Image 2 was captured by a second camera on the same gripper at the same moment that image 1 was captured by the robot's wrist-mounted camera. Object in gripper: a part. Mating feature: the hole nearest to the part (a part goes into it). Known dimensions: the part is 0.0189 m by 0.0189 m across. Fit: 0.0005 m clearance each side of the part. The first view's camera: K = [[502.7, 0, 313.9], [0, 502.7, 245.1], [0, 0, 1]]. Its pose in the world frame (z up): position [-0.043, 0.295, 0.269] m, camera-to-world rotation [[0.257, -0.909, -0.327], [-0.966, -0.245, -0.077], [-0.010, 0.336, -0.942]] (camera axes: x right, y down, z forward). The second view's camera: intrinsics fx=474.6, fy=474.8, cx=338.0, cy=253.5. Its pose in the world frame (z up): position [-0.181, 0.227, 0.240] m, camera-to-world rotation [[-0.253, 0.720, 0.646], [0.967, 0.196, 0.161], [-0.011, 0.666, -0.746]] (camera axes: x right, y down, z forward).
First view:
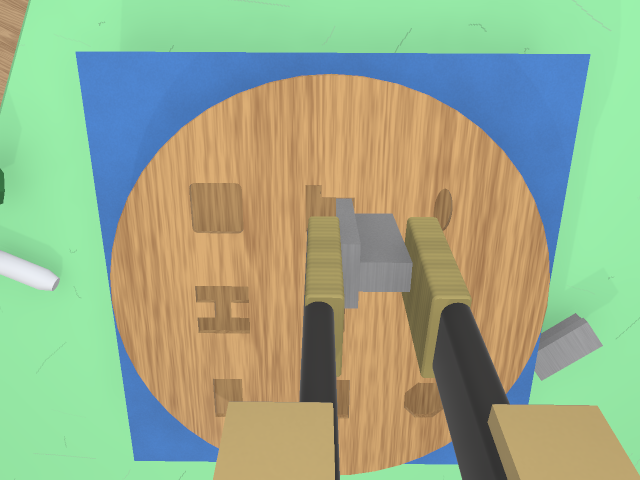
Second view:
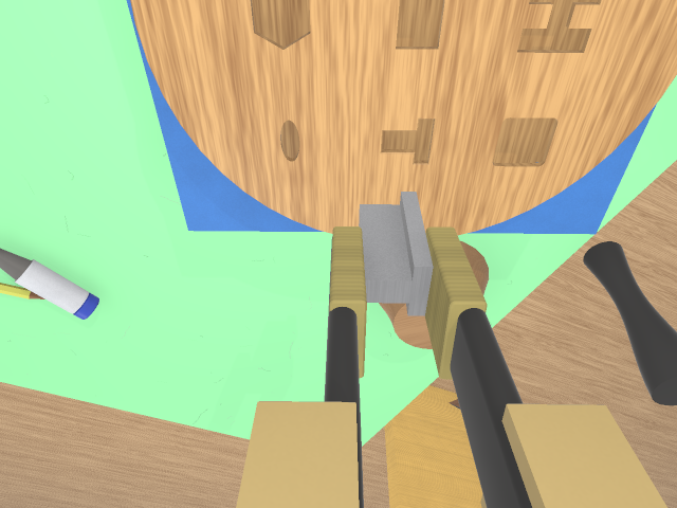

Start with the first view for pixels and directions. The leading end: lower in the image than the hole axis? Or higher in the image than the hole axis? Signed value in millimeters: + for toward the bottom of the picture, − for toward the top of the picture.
-6
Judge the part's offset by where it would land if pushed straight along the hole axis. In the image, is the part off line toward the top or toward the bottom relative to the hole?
Toward the top
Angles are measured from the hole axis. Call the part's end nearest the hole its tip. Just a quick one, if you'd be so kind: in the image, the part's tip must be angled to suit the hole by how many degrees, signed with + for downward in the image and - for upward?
+3°
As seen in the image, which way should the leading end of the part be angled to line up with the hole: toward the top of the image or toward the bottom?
bottom
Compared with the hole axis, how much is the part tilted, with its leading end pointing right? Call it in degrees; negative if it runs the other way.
0
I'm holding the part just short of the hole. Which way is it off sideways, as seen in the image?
Right.
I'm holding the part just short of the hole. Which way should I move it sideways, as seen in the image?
Left.
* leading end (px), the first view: (363, 225)
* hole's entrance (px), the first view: (329, 209)
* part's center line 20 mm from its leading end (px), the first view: (369, 249)
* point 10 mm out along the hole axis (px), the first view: (330, 216)
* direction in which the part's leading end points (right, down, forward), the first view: [0.01, -0.39, 0.92]
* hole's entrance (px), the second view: (406, 142)
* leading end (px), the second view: (386, 214)
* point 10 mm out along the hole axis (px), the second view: (409, 154)
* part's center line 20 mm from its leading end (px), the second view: (390, 250)
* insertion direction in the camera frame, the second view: [0.01, -0.67, 0.75]
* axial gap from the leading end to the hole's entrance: 41 mm
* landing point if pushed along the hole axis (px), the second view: (379, 154)
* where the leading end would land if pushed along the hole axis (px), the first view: (355, 196)
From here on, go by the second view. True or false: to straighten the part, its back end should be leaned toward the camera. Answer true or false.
false
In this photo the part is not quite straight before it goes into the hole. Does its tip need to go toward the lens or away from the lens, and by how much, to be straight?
Toward the lens, 3°
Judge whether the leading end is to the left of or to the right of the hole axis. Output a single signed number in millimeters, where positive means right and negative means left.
-12
